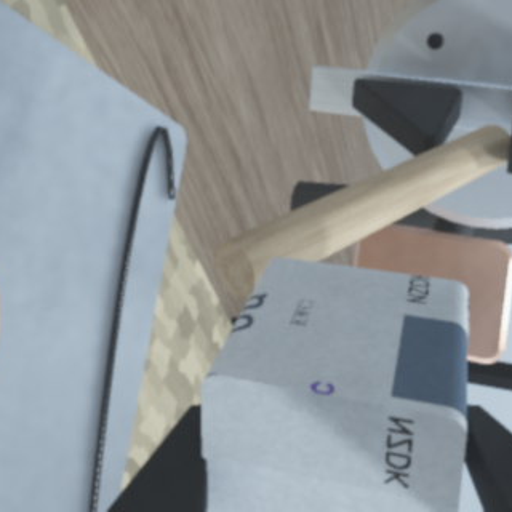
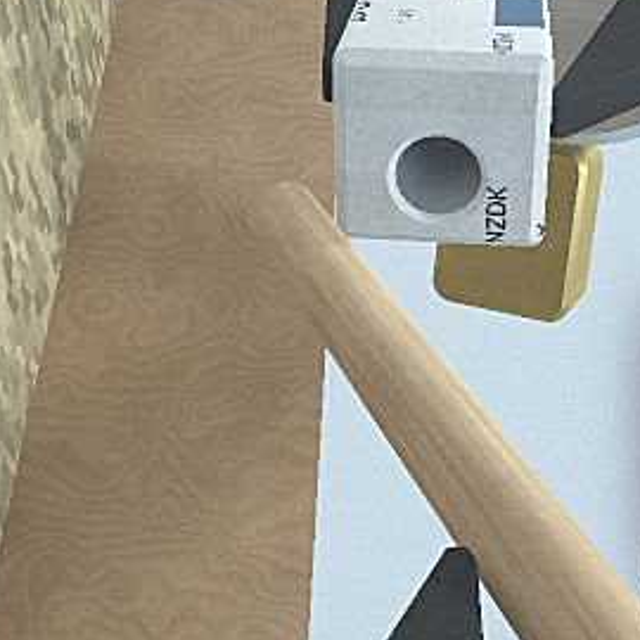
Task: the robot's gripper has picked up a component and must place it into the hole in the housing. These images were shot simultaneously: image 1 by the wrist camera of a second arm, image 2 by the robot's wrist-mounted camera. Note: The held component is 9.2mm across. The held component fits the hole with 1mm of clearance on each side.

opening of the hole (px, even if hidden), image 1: (361, 326)
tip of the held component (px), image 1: (233, 270)
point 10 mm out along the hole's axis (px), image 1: (370, 292)
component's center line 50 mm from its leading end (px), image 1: (421, 179)
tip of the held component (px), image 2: (281, 213)
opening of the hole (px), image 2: (437, 179)
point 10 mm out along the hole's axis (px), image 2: (432, 215)
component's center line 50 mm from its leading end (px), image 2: (461, 459)
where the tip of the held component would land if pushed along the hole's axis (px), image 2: (284, 205)
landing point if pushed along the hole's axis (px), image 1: (228, 277)

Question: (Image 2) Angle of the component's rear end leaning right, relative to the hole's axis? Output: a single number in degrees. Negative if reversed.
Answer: +29

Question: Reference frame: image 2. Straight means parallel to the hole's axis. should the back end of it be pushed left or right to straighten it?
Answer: left

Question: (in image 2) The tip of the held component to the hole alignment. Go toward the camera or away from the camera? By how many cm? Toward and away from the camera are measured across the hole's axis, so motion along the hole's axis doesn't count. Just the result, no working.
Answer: toward, 0.94 cm

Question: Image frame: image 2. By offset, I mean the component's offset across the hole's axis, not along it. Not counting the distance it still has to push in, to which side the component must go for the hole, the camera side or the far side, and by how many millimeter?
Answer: To the camera side, 9.4 mm.
